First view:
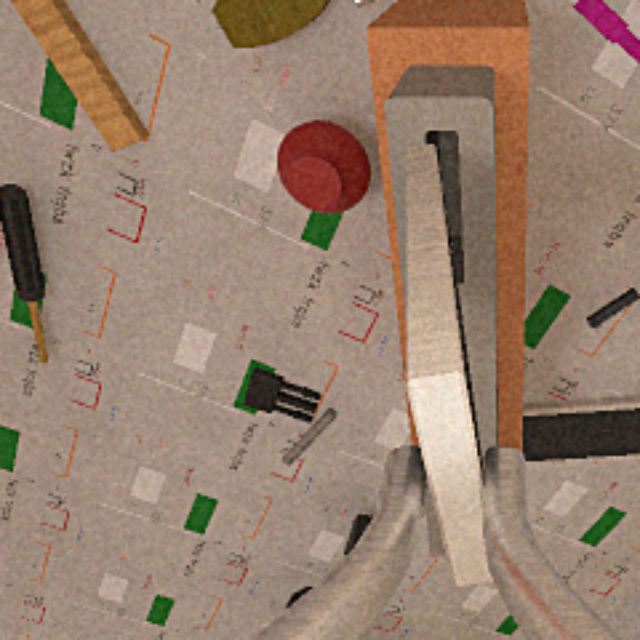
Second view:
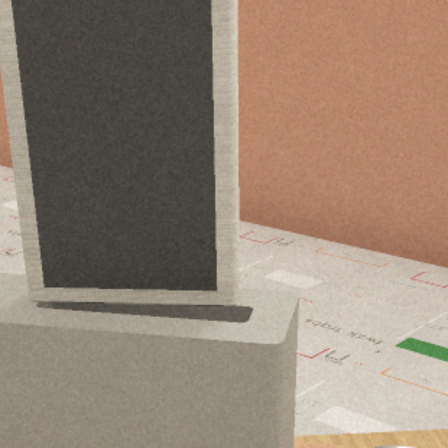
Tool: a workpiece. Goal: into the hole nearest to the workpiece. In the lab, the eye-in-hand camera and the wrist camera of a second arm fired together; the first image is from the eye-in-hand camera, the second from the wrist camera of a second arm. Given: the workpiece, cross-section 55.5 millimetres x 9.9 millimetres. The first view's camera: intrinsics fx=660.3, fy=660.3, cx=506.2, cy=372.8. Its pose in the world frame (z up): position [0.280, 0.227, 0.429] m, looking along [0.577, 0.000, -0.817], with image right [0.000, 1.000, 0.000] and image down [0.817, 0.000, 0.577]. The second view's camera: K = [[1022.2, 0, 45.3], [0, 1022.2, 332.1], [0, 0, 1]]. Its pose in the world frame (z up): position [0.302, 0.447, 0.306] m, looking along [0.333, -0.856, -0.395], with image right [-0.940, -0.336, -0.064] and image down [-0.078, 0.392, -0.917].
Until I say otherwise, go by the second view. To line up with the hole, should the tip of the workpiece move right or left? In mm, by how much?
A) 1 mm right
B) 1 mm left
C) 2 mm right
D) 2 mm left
C
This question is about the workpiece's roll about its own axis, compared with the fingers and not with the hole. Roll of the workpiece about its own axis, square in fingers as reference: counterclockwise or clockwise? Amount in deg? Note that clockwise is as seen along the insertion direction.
Counterclockwise, 6°
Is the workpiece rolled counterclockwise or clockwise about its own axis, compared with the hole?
Counterclockwise
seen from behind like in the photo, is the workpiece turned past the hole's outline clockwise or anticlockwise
anticlockwise
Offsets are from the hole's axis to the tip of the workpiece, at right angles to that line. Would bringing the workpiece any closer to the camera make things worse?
No
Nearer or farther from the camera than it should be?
farther
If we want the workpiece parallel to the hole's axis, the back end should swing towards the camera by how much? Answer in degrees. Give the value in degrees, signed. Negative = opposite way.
-7
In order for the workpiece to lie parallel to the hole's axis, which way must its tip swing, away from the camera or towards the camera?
Towards
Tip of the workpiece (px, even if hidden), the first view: [433, 223]
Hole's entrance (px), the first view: [446, 212]
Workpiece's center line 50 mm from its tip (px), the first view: [439, 288]
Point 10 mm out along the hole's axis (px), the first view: [443, 223]
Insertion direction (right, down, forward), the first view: [0.00, -0.58, 0.82]
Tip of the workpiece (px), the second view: [133, 296]
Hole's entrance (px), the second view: [142, 307]
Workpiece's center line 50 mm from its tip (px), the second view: [121, 115]
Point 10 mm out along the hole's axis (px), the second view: [141, 271]
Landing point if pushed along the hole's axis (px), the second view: [133, 299]
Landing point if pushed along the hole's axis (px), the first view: [434, 222]
